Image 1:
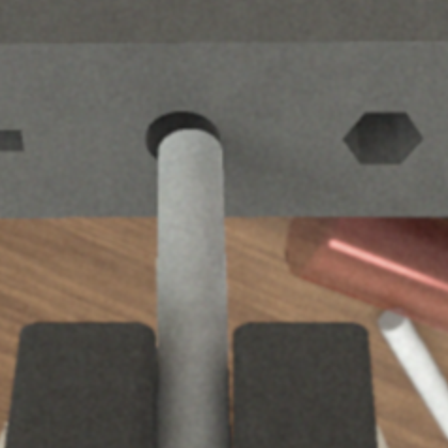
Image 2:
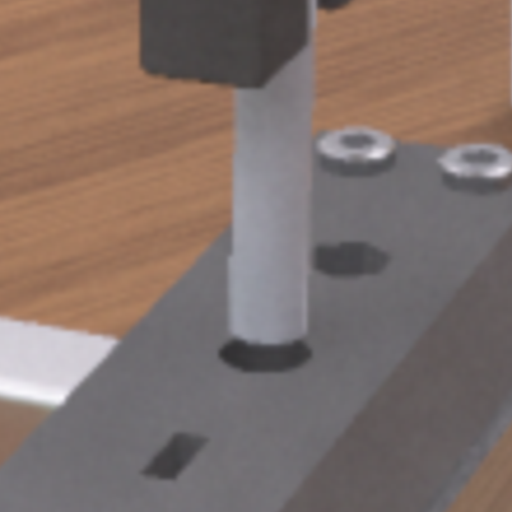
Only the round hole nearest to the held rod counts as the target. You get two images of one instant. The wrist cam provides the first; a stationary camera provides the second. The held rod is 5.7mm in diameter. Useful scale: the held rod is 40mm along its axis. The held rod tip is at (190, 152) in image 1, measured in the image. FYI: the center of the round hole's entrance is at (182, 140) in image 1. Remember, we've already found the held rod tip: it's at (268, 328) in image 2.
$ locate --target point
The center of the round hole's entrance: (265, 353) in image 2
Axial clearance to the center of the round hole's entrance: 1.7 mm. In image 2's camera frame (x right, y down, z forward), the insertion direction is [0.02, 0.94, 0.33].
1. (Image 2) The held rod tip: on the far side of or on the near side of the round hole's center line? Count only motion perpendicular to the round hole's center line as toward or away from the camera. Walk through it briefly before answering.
Image 2: tip at (268, 328), round hole at (265, 353)
Image 1: tip at (190, 152), round hole at (182, 140)
Let g be the gap along the axis, d the offset away from image 2's camera, and s the offset to the right in image 2
s ≈ 0.2 mm
In image 2 it looks 1.9 mm out along the axis: 0.91 g + 0.42 d = 1.9
In image 1 it looks 0.7 mm across the axis (right is positive): 0.91 d + 0.41 s = 0.7
Solving: g = 1.8 mm, d = 0.7 mm
Answer: far side
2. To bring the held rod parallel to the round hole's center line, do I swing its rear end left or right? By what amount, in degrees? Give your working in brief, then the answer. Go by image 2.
Tip at (268, 328)
10 mm back along its center line: (271, 202)
If it were straight, that would be at (266, 203)
The difference has a component of 4.7 px right
At about 13.68 px/mm, that's 4.7 / 13.68 = 0.3 mm
Its rear end leans asin(0.3 / 10) = 2° that way, so its tip points left
Answer: left, 2 deg
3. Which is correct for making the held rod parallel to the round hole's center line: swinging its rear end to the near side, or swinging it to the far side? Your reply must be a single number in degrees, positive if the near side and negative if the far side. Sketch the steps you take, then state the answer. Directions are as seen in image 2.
If it were straight, the held rod would be seen about 65° from end-on
It's seen about 66° from end-on
Its rear end leans 66 - 65 = 1° to the far side, so its tip points to the near side
Answer: 1
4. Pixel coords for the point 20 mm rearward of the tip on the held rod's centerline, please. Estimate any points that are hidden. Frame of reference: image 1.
(192, 326)
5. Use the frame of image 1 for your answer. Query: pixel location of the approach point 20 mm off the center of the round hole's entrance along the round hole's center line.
(176, 306)
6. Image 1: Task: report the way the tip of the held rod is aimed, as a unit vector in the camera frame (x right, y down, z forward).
[-0.03, -0.75, 0.66]
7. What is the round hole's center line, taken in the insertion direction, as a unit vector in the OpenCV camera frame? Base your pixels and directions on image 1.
[0.00, -0.73, 0.68]
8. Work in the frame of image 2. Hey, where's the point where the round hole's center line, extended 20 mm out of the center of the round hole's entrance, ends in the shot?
(262, 101)
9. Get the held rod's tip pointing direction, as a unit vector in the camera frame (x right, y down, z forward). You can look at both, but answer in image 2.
[-0.02, 0.95, 0.31]
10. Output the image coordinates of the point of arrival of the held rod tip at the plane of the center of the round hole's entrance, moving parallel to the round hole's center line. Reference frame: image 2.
(268, 349)
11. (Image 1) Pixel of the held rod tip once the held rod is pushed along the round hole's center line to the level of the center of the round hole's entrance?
(190, 139)
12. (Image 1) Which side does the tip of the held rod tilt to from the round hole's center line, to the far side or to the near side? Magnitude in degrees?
near side, 1 deg
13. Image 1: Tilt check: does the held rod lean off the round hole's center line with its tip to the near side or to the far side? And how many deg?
near side, 1 deg
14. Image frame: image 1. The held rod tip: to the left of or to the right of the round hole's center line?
right
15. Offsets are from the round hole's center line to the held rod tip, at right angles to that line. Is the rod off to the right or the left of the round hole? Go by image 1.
It's off to the right.
